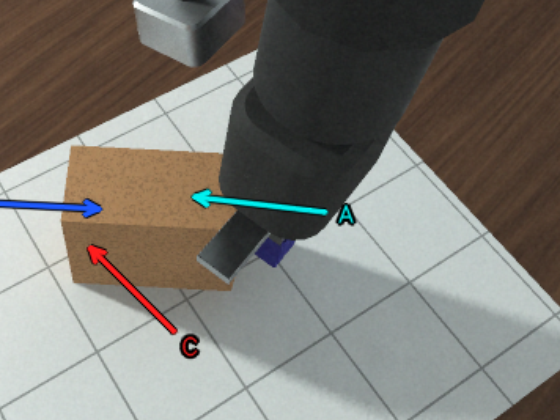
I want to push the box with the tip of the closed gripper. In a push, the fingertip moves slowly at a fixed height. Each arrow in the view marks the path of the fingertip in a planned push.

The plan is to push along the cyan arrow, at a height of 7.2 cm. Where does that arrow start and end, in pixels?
From [324, 212] to [195, 196]

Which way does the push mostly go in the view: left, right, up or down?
left

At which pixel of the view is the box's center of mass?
[155, 222]

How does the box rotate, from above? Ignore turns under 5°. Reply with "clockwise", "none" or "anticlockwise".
none
